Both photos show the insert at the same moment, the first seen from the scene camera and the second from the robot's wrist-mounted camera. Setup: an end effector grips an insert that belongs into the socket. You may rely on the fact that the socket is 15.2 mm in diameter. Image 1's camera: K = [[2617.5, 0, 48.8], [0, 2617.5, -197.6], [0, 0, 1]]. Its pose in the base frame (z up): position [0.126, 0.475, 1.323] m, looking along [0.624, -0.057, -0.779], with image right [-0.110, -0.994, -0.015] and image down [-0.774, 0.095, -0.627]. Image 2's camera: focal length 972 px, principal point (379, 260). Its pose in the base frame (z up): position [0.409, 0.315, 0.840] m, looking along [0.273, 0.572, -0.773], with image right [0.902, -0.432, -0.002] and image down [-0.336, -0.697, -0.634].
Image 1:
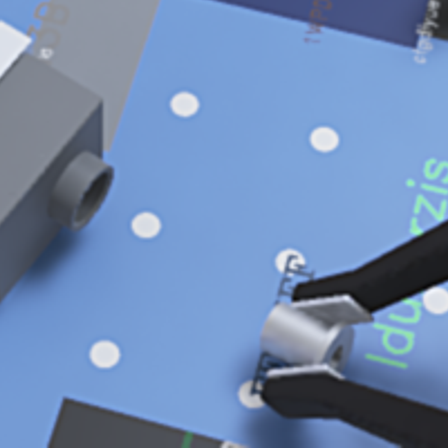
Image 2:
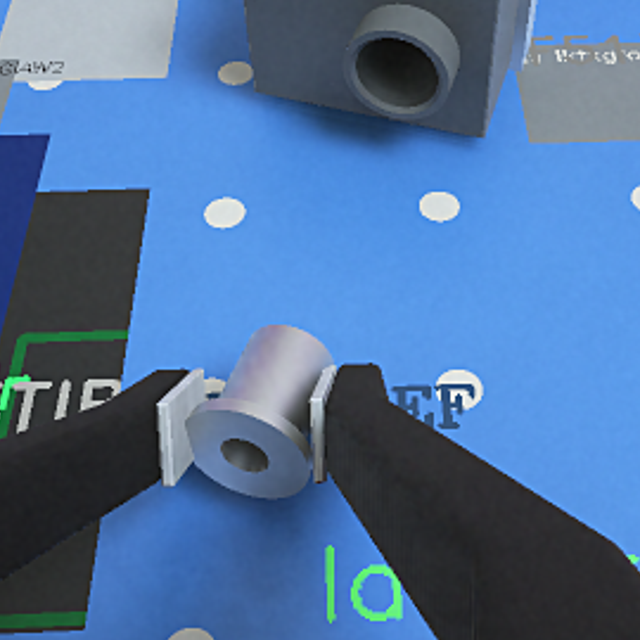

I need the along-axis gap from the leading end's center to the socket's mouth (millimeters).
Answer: 56.1
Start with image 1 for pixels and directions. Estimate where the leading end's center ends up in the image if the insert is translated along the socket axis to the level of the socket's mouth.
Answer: (93, 213)
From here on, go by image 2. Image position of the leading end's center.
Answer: (291, 357)
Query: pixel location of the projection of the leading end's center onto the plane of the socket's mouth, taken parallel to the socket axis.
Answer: (396, 111)
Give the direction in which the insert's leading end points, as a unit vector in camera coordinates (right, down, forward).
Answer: [0.27, -0.64, 0.72]
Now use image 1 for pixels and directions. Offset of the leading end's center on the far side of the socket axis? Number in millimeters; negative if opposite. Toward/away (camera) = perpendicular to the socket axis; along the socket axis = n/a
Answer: 7.3
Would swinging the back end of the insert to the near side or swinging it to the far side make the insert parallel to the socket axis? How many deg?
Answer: 7.8 deg to the far side
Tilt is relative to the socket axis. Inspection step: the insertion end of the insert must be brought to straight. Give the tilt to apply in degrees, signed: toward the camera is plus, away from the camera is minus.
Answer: 7.8°
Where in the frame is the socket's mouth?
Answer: (93, 198)
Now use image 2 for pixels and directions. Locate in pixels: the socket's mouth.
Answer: (395, 76)
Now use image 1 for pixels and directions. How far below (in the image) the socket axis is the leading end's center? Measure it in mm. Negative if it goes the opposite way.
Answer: 3.1
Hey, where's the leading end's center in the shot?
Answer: (273, 326)
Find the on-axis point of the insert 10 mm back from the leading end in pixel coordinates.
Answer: (307, 343)
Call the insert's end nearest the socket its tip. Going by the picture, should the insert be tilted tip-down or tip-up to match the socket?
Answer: tip-up
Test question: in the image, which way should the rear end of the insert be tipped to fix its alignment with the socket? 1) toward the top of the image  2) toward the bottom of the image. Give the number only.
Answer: 2
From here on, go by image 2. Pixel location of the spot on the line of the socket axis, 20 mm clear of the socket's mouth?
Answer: (361, 153)
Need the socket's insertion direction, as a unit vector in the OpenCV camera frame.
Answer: [0.29, -0.74, 0.61]
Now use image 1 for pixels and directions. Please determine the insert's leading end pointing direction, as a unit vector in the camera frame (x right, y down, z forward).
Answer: [-0.81, -0.34, 0.49]
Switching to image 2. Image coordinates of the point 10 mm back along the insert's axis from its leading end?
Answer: (267, 408)
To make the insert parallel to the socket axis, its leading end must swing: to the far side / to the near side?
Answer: near side
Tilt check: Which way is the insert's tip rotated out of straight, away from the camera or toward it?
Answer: The tip is rotated 8.8° away from the camera.
